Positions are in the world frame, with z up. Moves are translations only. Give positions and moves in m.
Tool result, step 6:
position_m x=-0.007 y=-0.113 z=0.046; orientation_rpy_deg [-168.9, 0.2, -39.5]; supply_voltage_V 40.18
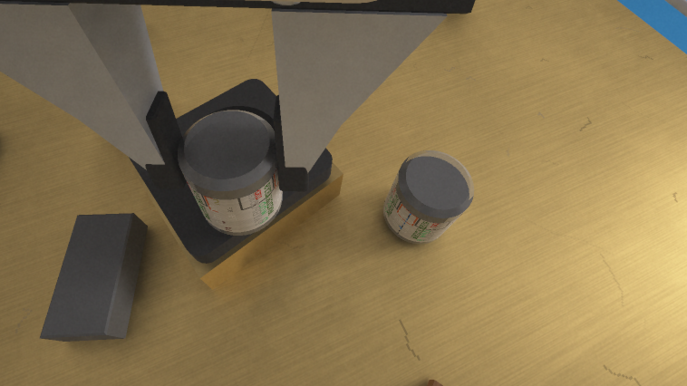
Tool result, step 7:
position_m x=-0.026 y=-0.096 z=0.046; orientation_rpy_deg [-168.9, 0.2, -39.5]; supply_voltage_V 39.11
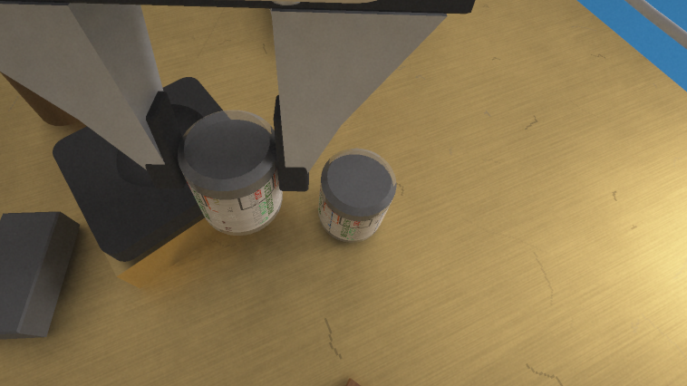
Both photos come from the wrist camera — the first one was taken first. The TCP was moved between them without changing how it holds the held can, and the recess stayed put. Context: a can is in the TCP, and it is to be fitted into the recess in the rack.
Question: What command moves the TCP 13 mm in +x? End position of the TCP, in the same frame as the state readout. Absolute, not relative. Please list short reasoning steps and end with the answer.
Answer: Now at x=-0.026 y=-0.096 z=0.046
Move by x=0.013 y=0.000 z=0.000
x: -0.026 + 0.013 = -0.013
y: -0.096 + 0.000 = -0.096
z: 0.046 + 0.000 = 0.046
So: x=-0.013 y=-0.096 z=0.046
